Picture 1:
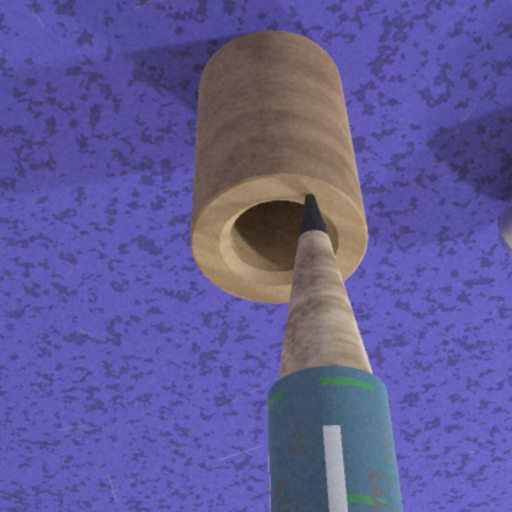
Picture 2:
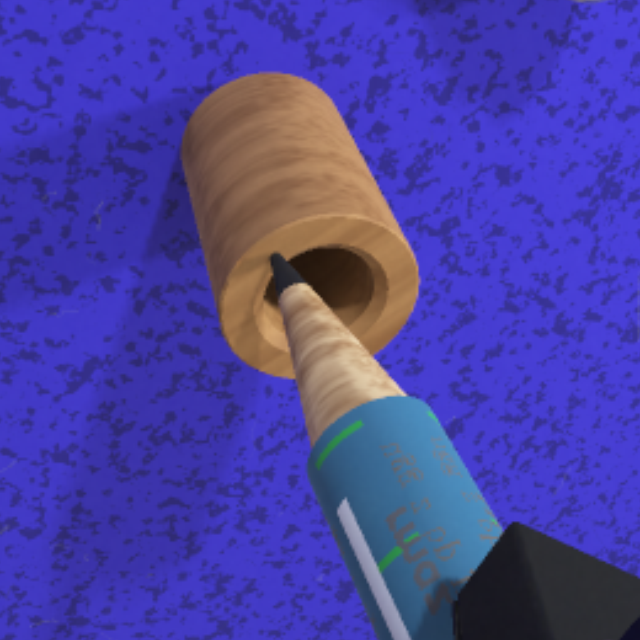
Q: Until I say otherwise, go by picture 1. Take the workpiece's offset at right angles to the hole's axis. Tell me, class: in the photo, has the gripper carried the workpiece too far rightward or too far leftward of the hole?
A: It has carried it too far rightward.
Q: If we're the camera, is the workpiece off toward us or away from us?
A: toward us
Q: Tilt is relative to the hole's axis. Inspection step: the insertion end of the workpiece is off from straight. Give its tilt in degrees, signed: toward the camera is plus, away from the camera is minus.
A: 8°
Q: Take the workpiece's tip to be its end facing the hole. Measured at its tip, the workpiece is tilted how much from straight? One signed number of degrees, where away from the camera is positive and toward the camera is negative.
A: -8°
